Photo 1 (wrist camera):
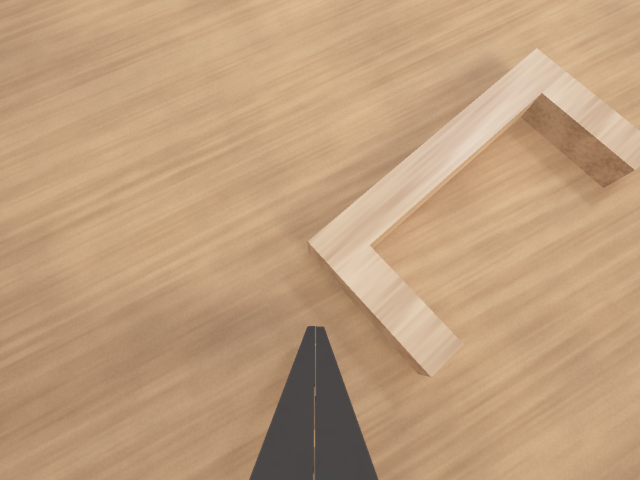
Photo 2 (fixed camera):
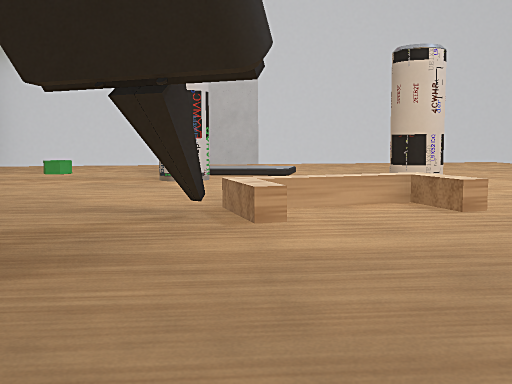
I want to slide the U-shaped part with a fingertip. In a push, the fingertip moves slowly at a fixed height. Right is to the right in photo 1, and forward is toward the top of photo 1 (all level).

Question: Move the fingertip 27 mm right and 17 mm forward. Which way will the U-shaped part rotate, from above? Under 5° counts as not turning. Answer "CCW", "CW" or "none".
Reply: none
